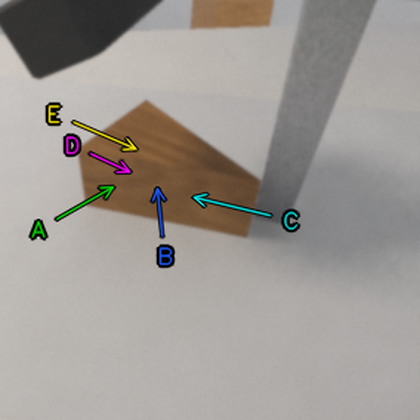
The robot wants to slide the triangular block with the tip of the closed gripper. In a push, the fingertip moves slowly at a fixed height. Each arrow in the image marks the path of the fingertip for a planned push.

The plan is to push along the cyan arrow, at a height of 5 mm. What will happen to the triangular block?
It slides, and turns clockwise by about 25° (seen from above).
